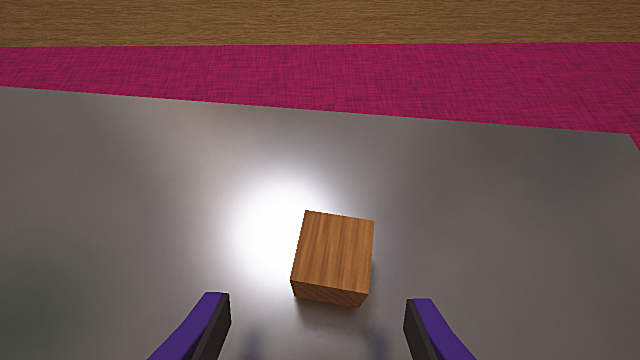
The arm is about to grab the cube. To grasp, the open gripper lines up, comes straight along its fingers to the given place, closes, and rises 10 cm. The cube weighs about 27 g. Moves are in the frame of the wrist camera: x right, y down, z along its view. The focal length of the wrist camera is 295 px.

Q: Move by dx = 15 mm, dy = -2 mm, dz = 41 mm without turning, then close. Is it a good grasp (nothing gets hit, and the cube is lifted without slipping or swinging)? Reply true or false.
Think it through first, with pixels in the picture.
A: Open fingertips: [281, 270] and [410, 274]
Their height above the table: 10 mm
Way in: clear.
The fingers overlap it by 27 mm from their tips.
Width at the pads: 35 mm
Once gripped, the pads press on it head-on.
Weight: about 27 g
Center of mass: [332, 260]
The pads can hold that.
Answer: true
